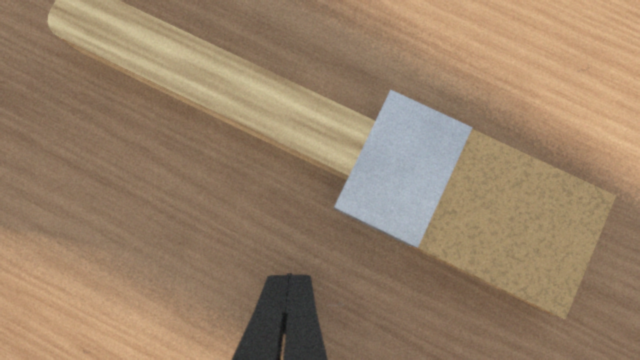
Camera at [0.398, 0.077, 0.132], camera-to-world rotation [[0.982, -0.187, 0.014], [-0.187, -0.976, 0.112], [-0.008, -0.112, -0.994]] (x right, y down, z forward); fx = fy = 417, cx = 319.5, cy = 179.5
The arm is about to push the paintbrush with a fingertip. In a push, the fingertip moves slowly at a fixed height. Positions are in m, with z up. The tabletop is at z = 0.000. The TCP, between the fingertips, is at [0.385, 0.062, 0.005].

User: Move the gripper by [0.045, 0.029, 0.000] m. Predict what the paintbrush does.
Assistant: It slides, and turns counterclockwise by about 20° (seen from above).

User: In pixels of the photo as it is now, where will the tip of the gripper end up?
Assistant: [417, 159]
